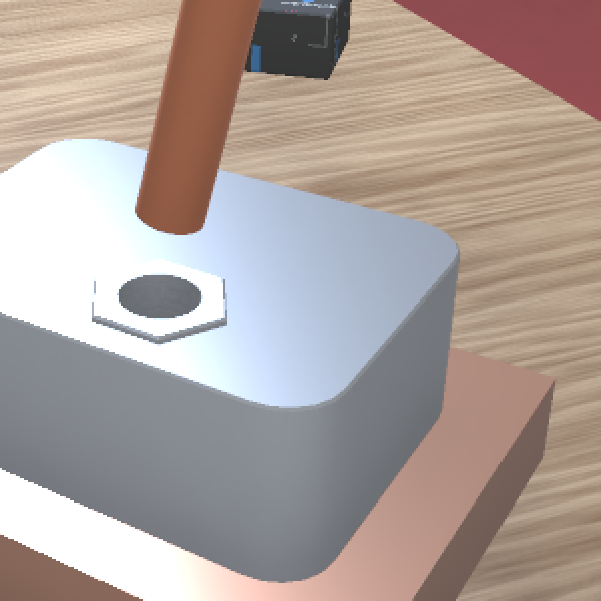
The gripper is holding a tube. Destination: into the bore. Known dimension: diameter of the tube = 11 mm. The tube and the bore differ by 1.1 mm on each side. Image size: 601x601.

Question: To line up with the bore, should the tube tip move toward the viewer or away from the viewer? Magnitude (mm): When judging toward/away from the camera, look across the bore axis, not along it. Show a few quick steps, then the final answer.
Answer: Tip at (169,215), bore at (159,295)
Gap along the axis ≈ 11.9 mm
Pushed straight in, it lands at (168,281)
Its miss has a component of 14.5 px away from the viewer
Scale that way ≈ 3.3 px/mm
Offset = 14.5 / 3.3 = 4.4 mm
=> Toward, 4.4 mm
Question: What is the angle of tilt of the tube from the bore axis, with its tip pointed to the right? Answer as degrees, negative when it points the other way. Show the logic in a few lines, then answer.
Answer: Tip at (169,215)
30 mm back along its center line: (211,40)
If it were straight, that would be at (171,34)
The difference has a component of 40.1 px to the right
At about 6.96 px/mm, that's 40.1 / 6.96 = 5.8 mm
Its back end leans asin(5.8 / 30) = 11° that way, so its tip points to the left
=> -11
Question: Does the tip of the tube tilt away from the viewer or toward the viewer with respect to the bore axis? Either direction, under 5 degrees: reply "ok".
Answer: ok
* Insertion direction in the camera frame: [0.05, 0.90, 0.44]
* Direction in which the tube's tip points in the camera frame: [-0.14, 0.86, 0.49]
